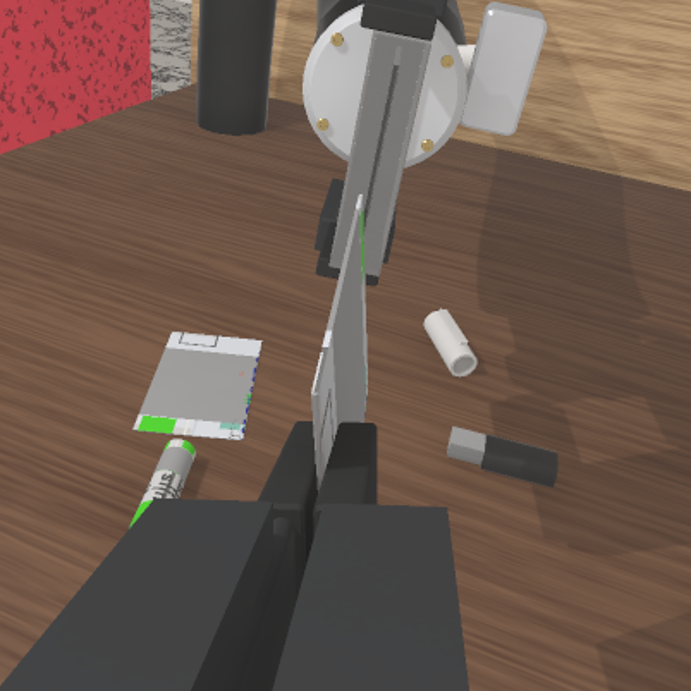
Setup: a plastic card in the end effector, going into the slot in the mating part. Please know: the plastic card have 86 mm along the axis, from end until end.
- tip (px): [363, 296]
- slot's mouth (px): [376, 164]
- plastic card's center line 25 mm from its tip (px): [356, 344]
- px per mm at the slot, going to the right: 3.6
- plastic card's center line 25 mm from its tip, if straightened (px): [356, 349]
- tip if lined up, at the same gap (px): [369, 202]
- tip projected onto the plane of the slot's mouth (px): [370, 247]

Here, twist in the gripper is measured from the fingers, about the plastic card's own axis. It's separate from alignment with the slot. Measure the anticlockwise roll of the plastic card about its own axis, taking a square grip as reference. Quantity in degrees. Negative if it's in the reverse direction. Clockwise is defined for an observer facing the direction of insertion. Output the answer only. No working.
0

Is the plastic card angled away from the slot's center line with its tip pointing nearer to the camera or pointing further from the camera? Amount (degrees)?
further, 3 deg

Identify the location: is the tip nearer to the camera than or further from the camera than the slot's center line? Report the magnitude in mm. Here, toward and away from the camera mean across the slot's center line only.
further, 25.3 mm

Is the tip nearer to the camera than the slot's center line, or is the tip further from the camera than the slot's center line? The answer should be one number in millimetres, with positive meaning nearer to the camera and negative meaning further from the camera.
-25.3

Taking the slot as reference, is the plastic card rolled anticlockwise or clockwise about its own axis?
anticlockwise

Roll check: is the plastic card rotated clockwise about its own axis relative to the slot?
no
